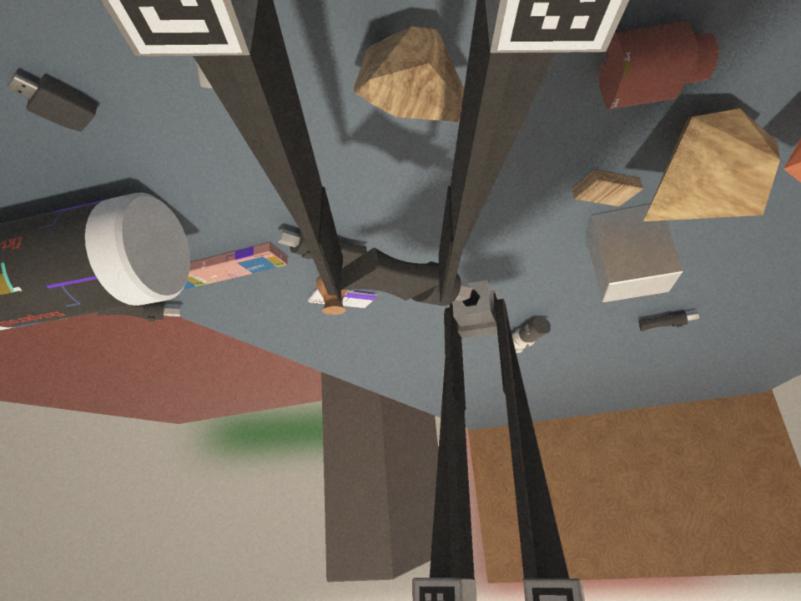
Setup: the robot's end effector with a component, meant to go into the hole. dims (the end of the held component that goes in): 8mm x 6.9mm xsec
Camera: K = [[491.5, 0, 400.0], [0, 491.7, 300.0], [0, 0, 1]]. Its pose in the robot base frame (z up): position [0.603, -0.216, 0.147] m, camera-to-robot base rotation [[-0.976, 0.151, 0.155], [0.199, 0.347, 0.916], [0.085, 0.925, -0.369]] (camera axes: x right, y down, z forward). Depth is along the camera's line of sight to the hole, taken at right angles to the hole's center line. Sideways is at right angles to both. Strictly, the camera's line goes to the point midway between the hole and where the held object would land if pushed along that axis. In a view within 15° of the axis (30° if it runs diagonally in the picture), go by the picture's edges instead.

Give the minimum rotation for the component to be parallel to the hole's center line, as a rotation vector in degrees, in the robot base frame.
[7, 4, -32]
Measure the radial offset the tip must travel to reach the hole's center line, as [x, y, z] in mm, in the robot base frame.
[-0.1, 0.2, -2.1]
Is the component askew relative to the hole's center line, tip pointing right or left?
Right
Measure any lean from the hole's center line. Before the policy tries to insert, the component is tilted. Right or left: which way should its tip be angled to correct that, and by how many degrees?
Left, 32 degrees
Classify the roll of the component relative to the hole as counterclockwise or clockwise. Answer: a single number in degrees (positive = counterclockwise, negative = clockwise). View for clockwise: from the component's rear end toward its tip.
0
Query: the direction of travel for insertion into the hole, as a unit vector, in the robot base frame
[-0.13, 0.99, 0.09]
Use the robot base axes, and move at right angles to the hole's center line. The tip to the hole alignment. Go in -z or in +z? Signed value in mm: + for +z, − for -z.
-2
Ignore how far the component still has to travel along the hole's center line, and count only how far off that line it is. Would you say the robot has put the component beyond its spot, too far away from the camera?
No
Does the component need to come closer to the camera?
No.
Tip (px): (465, 291)
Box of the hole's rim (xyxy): [461, 289, 479, 306]
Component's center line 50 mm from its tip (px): (363, 270)
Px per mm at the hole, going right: 2.4
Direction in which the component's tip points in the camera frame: [0.77, 0.13, 0.63]
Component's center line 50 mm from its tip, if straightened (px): (429, 224)
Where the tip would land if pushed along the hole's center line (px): (470, 302)
